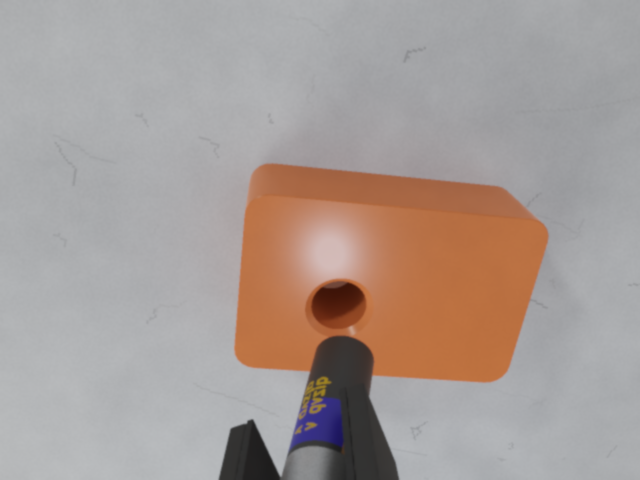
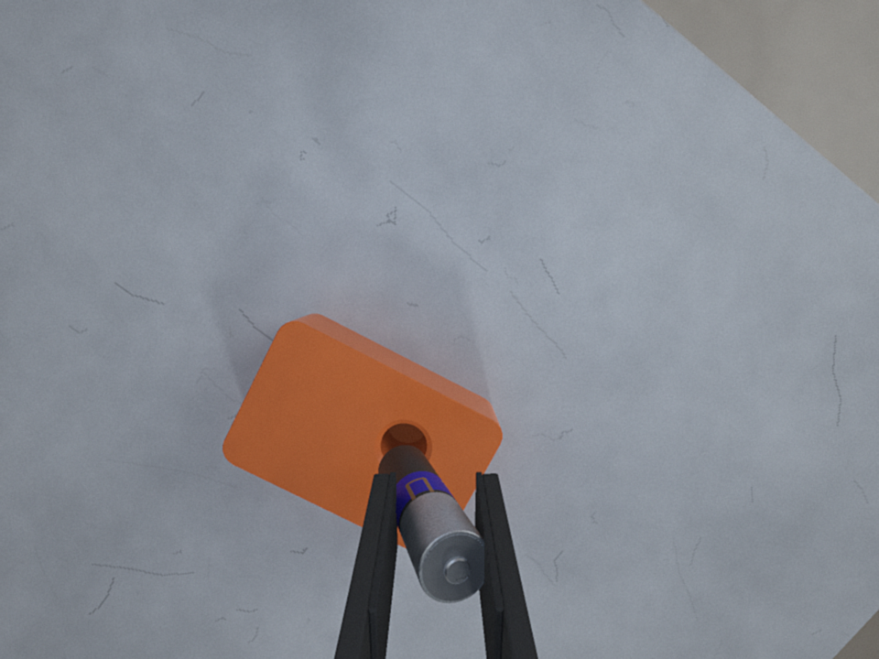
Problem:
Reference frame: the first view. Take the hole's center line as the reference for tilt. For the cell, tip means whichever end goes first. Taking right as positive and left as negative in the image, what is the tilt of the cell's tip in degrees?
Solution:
15°
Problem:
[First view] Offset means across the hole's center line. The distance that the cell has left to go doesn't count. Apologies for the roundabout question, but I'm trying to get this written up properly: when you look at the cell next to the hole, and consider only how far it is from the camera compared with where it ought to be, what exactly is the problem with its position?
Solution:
It's too far from the camera
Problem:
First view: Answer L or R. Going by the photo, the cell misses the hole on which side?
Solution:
L
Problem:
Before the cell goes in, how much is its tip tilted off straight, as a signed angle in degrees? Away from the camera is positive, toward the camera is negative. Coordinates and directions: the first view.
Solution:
-4°
